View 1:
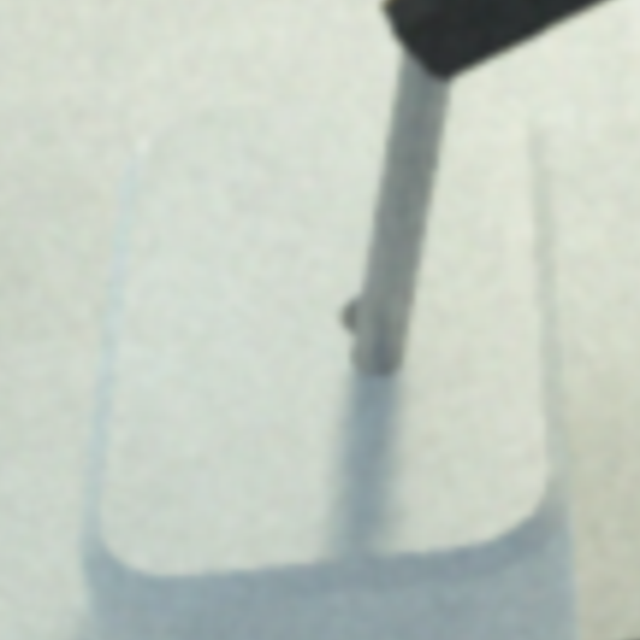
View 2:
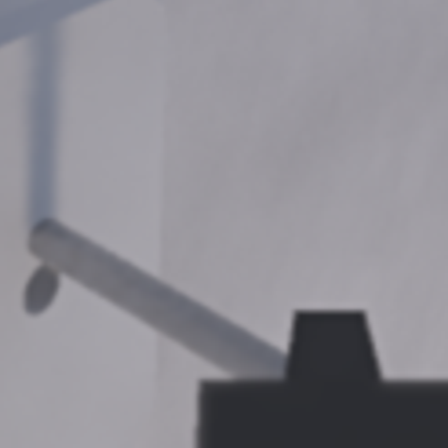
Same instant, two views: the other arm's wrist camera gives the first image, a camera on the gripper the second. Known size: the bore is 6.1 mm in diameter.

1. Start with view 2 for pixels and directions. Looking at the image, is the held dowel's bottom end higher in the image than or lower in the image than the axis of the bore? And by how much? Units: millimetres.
higher, 5.0 mm
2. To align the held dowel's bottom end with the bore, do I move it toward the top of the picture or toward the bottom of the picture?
down
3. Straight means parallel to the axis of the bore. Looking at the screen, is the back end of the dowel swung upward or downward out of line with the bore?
downward
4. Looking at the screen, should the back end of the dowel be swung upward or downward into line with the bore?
upward
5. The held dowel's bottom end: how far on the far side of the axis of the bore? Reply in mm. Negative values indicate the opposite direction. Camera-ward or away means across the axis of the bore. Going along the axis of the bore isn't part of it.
-4.2
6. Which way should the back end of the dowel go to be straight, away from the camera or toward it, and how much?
Away from the camera, 10 degrees.
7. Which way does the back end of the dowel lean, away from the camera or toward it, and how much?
Toward the camera, 10 degrees.
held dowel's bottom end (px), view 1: (376, 358)
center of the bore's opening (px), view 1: (375, 313)
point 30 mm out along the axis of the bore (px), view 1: (349, 25)
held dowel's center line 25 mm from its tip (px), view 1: (417, 120)
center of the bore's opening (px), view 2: (42, 288)
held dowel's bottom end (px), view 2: (44, 237)
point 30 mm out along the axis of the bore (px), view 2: (283, 392)
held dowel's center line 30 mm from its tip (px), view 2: (253, 361)
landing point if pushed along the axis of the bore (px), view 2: (40, 235)
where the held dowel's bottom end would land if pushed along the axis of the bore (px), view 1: (377, 364)
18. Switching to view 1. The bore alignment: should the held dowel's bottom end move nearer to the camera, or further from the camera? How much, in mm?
further, 6.5 mm
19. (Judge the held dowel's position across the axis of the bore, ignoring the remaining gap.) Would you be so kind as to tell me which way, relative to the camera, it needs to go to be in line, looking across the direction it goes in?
Away from the camera
